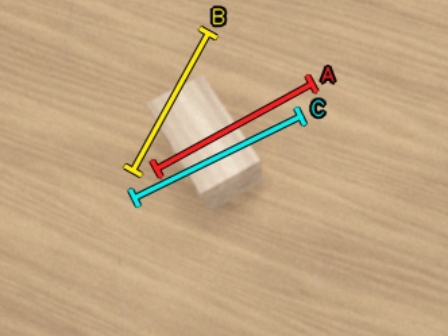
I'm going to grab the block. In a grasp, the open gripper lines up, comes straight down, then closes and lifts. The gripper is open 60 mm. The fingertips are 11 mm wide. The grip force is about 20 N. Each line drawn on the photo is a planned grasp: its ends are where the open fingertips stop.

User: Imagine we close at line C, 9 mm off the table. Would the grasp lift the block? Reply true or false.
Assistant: true
